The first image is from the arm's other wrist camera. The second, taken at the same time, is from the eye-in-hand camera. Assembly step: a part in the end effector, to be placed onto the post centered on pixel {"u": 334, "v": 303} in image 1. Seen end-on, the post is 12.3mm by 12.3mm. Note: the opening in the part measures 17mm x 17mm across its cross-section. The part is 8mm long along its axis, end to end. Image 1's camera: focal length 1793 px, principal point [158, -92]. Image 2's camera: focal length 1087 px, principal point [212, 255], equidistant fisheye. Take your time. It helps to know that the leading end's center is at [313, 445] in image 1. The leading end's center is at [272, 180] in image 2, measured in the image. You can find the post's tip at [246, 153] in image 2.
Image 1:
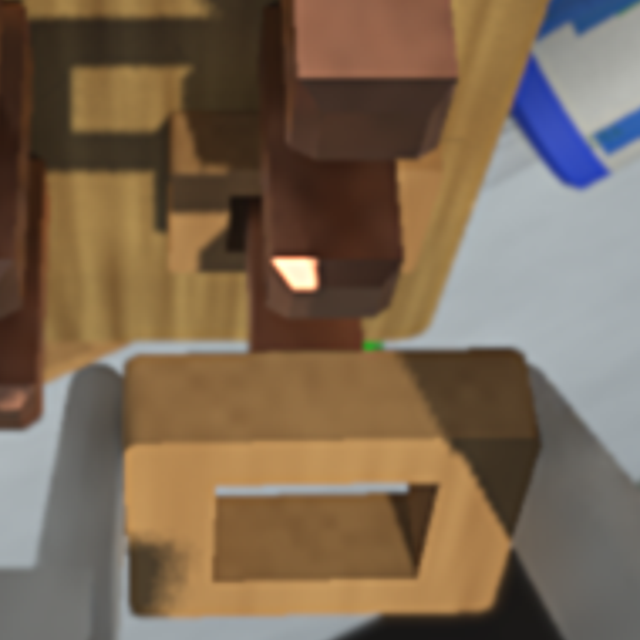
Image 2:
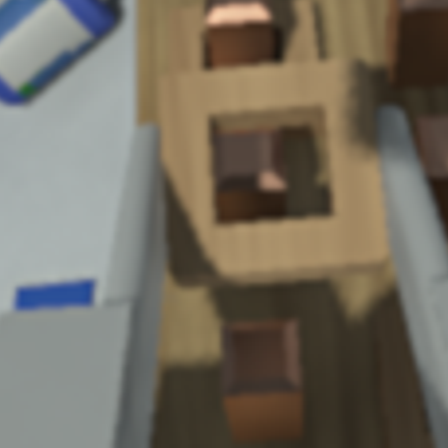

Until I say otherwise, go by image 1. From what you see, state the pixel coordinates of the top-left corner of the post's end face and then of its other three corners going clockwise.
[293, 287], [382, 287], [373, 318], [288, 318]
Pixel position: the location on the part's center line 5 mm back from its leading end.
[318, 503]
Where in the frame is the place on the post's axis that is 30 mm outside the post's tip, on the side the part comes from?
[352, 637]
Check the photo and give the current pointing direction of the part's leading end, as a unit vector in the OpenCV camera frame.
[-0.02, -0.72, 0.70]
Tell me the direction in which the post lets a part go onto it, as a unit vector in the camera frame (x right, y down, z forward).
[0.00, -0.84, 0.55]
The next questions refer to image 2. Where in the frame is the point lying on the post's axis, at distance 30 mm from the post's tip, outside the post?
[235, 49]
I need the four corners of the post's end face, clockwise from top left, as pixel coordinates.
[221, 134], [269, 130], [272, 172], [223, 176]
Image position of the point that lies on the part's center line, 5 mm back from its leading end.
[271, 170]
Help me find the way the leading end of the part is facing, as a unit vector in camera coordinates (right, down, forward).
[0.10, 0.24, 0.96]
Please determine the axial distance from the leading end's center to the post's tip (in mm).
18
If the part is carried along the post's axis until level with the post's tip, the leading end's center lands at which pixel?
[276, 235]
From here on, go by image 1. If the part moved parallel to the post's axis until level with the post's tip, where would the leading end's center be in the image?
[303, 237]
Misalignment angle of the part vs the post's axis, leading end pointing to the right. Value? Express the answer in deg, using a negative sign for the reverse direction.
-2.1
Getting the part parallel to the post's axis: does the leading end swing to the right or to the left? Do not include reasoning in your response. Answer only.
Right
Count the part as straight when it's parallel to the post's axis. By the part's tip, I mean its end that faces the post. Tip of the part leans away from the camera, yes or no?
Yes
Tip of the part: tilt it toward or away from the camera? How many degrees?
Toward, 11.0°
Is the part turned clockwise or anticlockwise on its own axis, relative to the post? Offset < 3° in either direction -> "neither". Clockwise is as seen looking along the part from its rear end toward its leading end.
neither
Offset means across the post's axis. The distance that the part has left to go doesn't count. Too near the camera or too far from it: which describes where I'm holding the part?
Too near the camera.
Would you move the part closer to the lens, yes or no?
No
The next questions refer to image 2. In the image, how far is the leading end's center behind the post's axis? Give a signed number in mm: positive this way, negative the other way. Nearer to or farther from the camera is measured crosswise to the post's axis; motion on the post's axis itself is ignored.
-16
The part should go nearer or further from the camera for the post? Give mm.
Further, 16 mm.
